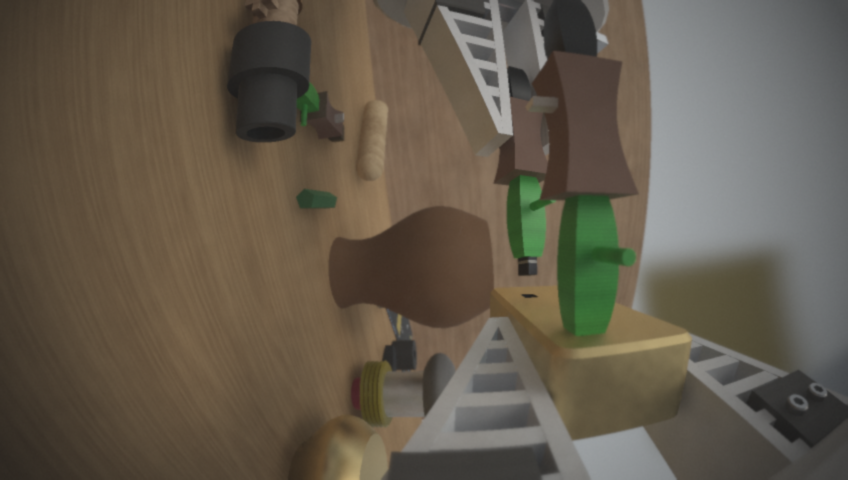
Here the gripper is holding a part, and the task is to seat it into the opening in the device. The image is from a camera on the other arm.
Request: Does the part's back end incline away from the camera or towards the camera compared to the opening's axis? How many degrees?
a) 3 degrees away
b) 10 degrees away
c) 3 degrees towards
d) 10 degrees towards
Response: b
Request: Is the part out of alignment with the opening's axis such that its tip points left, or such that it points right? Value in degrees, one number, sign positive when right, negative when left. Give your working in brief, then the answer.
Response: Tip at [528, 275]
50 mm back along its center line: [516, 116]
If it were straight, that would be at [522, 104]
The difference has a component of 7.1 px left
At about 3.21 px/mm, that's 7.1 / 3.21 = 2.2 mm
Its back end leans asin(2.2 / 50) = 3° that way, so its tip points right
Answer: +3
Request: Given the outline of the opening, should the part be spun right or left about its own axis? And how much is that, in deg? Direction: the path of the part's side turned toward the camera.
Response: 16 degrees left
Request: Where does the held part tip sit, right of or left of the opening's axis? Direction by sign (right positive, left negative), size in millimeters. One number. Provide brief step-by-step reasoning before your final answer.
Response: Tip at [528, 275], opening at [529, 295]
Gap along the axis ≈ 5.3 mm
Pushed straight in, it lands at [527, 293]
Its miss has a component of 1.8 px left
Scale that way ≈ 3.51 px/mm
Offset = 1.8 / 3.51 = 0.5 mm
Answer: -0.5
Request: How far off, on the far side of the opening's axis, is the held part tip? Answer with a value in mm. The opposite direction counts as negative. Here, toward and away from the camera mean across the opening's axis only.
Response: +3.2
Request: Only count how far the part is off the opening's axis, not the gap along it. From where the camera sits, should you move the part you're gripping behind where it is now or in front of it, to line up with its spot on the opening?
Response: In front
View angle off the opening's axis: 80 degrees
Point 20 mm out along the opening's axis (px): [530, 223]
